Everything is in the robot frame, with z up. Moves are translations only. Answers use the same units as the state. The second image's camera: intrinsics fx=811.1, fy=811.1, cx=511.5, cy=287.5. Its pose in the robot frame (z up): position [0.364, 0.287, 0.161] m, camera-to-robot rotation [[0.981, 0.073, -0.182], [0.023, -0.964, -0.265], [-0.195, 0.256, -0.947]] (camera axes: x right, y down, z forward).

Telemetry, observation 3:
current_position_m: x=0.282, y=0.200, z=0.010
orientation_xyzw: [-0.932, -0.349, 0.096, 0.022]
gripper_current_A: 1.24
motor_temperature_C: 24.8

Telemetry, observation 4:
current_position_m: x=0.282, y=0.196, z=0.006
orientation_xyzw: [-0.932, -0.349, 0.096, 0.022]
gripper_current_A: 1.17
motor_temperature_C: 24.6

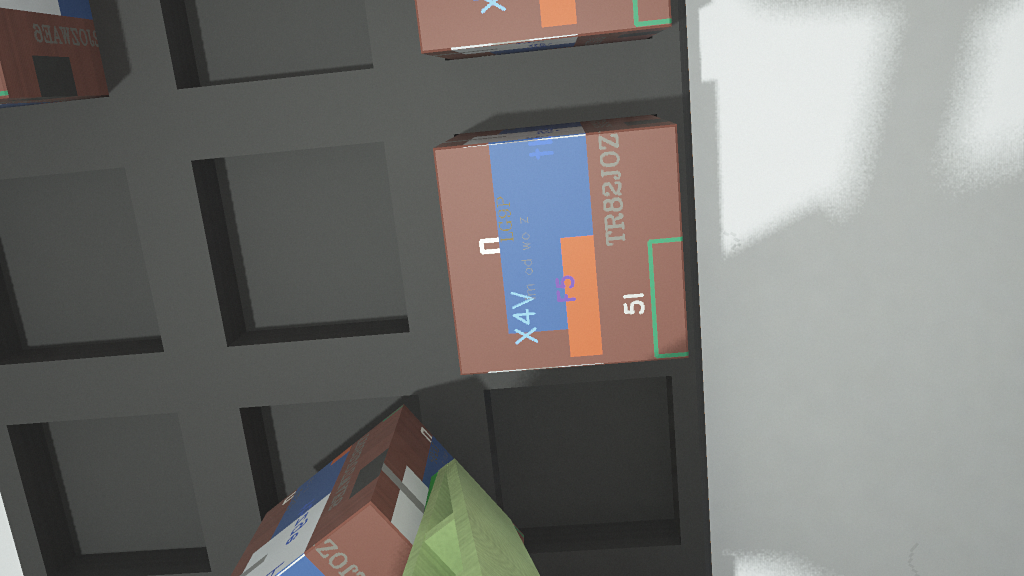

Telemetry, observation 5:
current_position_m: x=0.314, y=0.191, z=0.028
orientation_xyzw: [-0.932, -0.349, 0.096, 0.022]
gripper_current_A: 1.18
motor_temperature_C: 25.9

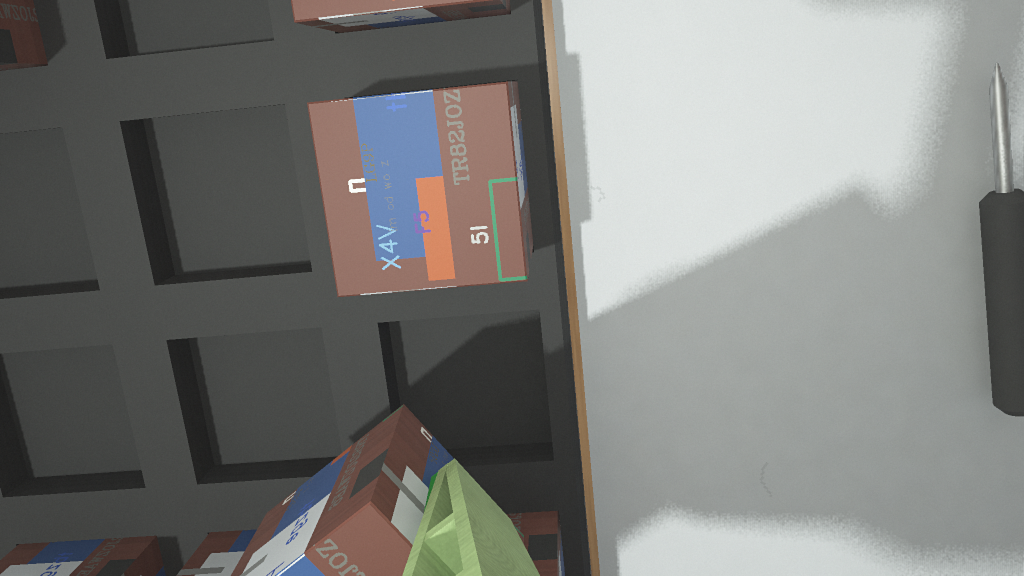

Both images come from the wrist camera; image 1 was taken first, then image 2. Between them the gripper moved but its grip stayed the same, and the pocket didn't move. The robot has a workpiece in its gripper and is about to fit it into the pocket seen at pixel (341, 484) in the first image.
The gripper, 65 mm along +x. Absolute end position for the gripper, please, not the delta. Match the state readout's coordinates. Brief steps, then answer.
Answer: Now at x=0.314, y=0.191, z=0.028
Move by x=0.065, y=0.000, z=0.000
x: 0.314 + 0.065 = 0.379
y: 0.191 + 0.000 = 0.191
z: 0.028 + 0.000 = 0.028
=> x=0.379, y=0.191, z=0.028
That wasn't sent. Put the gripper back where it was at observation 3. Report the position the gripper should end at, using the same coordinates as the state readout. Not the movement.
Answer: x=0.282, y=0.200, z=0.010
